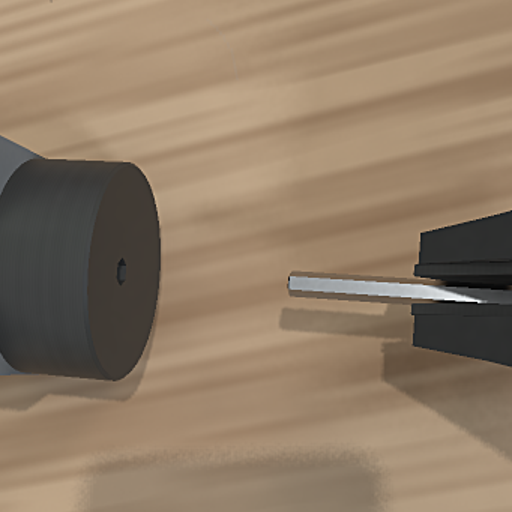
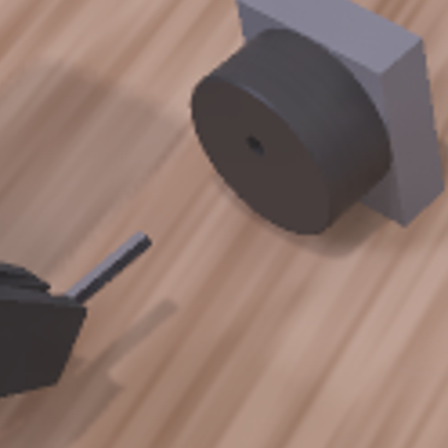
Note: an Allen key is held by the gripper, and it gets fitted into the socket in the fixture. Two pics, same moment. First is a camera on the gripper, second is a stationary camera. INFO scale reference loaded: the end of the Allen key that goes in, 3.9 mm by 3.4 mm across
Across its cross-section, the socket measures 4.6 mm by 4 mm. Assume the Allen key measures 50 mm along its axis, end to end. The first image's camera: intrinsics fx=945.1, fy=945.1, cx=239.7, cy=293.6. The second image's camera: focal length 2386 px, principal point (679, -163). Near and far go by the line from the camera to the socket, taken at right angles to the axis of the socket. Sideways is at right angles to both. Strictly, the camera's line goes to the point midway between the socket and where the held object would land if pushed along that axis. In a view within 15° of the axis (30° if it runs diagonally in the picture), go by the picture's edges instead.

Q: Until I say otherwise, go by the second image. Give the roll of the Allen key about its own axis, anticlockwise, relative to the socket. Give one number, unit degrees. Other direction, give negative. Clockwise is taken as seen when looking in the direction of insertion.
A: 0.0
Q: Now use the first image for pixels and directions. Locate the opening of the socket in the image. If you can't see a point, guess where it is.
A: (121, 271)
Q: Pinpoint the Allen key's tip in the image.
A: (289, 283)
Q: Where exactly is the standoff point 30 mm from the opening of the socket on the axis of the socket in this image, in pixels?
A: (311, 284)
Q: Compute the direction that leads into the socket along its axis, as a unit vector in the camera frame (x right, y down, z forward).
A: [-0.97, -0.07, 0.22]
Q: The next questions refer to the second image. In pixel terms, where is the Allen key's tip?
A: (145, 238)
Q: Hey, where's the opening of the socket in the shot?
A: (255, 146)
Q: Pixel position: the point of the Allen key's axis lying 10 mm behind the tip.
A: (101, 275)
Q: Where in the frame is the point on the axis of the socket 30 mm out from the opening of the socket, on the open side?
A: (131, 250)
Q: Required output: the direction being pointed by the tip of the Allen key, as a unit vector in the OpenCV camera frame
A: [0.59, -0.51, 0.62]
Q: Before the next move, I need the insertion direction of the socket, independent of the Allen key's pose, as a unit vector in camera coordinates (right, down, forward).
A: [0.59, -0.51, 0.62]
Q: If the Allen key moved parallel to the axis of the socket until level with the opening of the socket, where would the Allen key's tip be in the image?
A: (255, 146)
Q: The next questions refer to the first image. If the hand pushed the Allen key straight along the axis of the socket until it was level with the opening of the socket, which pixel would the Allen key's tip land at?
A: (121, 272)
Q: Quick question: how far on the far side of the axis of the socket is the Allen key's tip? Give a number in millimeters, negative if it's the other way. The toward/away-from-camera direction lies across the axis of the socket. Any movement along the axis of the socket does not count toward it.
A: 0.0
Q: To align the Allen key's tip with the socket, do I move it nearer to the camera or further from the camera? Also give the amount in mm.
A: 0.0 mm
